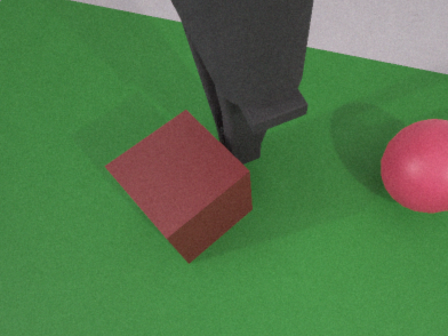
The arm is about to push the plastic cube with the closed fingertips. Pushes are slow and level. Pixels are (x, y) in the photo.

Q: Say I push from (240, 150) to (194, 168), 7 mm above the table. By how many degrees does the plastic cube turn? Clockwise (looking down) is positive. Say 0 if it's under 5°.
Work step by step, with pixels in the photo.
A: In the photo, it goes mostly left.
The center of mass is at (187, 190). Projected to the push's height, it's at (193, 202).
The push's line passes above the center of mass.
Pushing left, above the center of mass, turns it counterclockwise.
Answer: -10
